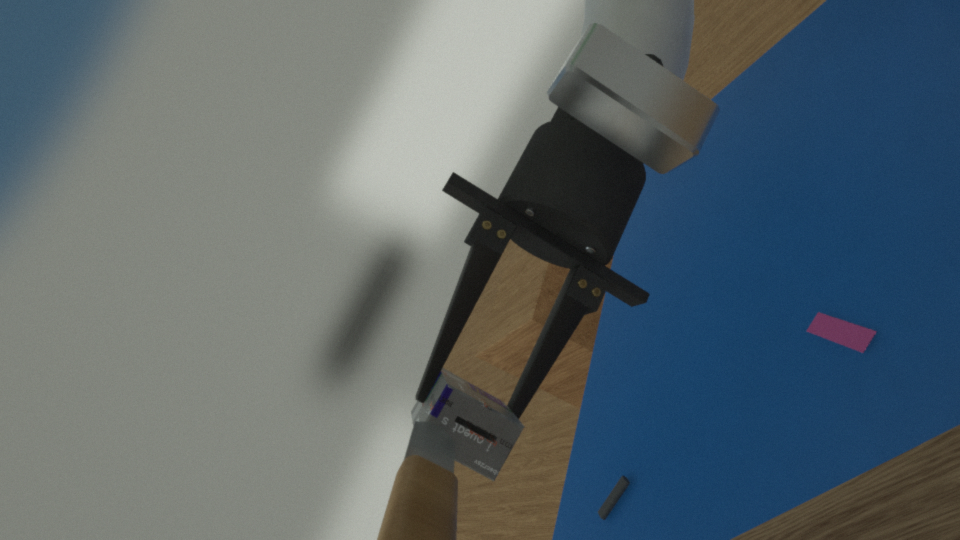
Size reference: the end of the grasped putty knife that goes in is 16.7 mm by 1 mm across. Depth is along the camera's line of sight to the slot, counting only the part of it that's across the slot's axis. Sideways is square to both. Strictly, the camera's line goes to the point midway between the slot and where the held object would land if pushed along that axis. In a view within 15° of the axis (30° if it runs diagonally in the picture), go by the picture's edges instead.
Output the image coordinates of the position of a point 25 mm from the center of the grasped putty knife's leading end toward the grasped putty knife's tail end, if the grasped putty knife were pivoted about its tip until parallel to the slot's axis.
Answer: (441,447)

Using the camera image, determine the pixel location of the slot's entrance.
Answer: (475,429)

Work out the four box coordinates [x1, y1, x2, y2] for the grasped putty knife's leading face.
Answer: [428, 421, 443, 430]

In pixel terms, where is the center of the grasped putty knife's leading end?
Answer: (435,425)

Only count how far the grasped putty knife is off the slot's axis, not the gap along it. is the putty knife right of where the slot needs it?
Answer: no

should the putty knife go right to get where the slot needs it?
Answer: yes

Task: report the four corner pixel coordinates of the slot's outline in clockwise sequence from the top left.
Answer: (457,415), (497,437), (494,443), (454,421)

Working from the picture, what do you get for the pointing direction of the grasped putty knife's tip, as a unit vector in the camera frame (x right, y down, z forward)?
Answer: [-0.03, -0.05, 1.00]

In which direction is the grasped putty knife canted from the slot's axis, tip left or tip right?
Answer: Right

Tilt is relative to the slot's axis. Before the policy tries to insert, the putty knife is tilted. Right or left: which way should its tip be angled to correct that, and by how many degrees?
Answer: Left, 8.3 degrees

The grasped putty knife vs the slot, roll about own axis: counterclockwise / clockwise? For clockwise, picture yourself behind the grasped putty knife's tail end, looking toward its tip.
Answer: Counterclockwise

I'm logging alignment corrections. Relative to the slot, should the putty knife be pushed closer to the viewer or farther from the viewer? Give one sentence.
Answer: It should be pushed farther from the viewer.

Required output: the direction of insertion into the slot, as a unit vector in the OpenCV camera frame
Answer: [-0.16, 0.00, 0.99]

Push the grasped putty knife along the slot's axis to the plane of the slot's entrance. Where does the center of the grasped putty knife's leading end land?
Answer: (435,425)
